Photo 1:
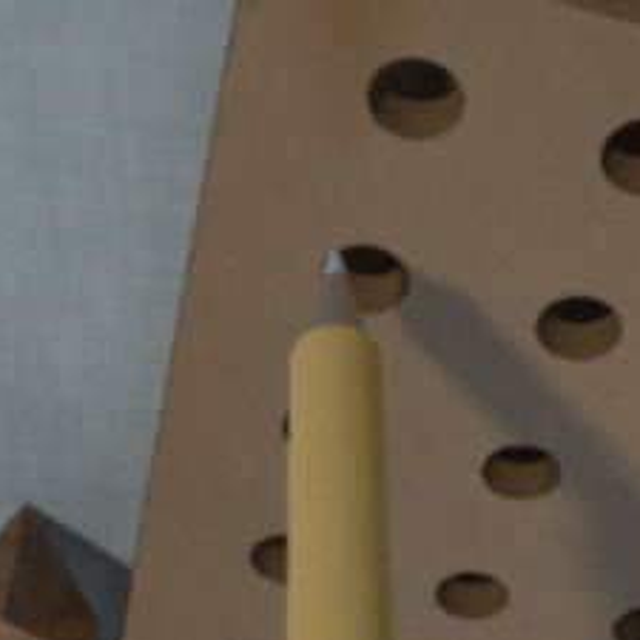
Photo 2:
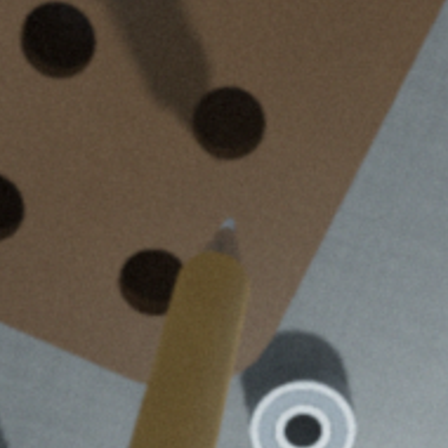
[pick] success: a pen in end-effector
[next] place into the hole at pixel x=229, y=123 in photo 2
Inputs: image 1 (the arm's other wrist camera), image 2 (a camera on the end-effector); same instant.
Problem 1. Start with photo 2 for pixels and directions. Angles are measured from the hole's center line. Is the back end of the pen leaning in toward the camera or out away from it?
away
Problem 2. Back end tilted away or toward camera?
away
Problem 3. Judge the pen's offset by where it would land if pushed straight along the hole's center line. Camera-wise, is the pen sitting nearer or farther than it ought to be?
farther
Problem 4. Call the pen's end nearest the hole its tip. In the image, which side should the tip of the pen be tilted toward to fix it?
Left
